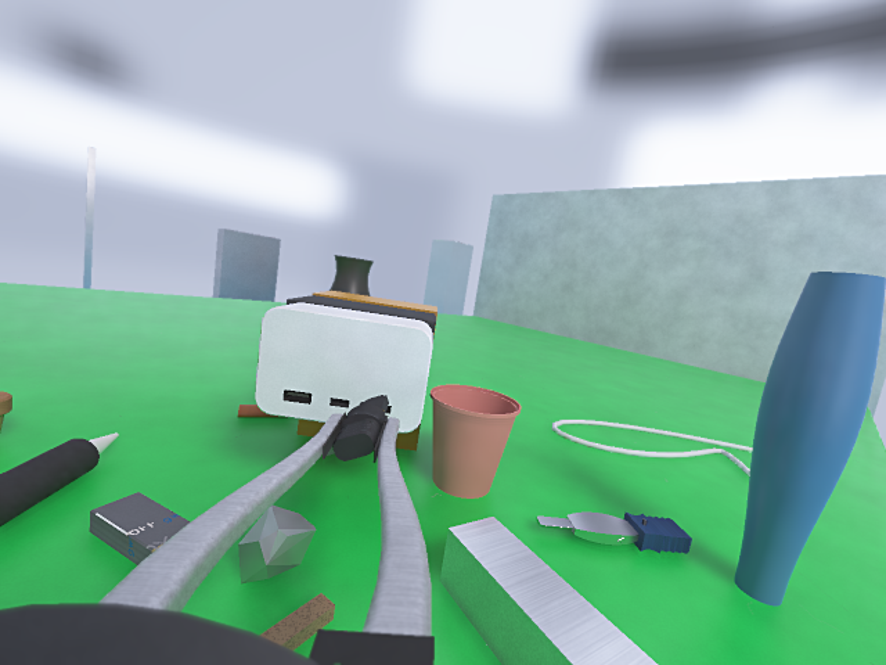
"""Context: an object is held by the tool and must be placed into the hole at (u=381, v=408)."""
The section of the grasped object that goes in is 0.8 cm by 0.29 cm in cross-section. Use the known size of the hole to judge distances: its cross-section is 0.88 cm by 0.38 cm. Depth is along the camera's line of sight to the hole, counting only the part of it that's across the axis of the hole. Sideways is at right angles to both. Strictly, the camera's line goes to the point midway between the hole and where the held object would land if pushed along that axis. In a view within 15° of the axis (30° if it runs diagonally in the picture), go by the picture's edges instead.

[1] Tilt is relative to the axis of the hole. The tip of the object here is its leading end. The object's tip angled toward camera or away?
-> toward
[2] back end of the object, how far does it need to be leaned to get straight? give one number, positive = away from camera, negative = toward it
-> -2°
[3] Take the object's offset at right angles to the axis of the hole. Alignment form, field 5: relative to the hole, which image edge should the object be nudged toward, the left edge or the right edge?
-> Right edge
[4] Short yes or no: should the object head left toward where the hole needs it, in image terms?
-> No
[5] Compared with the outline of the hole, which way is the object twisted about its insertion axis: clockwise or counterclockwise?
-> It's twisted counterclockwise.
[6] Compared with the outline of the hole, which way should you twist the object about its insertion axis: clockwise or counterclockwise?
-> Twist it clockwise.
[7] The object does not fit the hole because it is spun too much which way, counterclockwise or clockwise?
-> counterclockwise
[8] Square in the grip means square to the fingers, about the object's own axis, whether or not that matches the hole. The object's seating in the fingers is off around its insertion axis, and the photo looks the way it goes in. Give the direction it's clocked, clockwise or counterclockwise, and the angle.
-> counterclockwise, 21°
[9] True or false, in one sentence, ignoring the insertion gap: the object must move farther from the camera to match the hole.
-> True, it must move farther from the camera.
